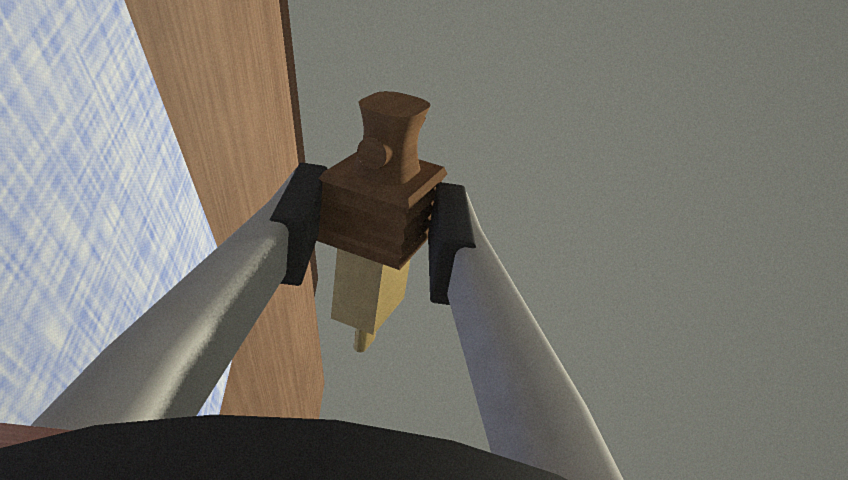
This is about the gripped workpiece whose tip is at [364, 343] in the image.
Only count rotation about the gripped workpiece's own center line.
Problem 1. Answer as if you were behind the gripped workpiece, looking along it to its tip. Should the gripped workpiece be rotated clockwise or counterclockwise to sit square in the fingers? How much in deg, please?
Counterclockwise, 22°
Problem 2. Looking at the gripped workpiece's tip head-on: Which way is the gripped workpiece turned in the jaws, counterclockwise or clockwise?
Counterclockwise
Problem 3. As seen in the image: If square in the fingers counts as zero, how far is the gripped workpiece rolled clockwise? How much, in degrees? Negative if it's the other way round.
22
